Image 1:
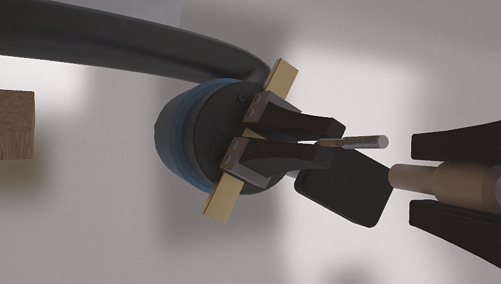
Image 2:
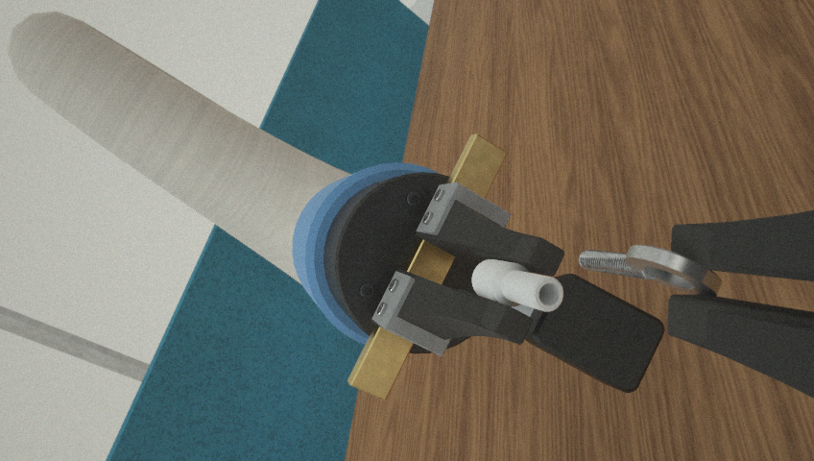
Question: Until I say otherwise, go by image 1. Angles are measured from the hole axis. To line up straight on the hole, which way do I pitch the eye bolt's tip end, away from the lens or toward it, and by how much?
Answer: Away from the lens, 2°

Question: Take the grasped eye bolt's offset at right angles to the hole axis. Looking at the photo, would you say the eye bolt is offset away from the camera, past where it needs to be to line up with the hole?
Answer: No

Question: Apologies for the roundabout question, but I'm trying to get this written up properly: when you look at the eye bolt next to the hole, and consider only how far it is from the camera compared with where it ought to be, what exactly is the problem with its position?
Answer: It's too close to the camera

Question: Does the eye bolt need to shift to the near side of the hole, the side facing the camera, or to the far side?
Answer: far

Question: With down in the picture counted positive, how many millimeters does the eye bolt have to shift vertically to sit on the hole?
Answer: 9 mm
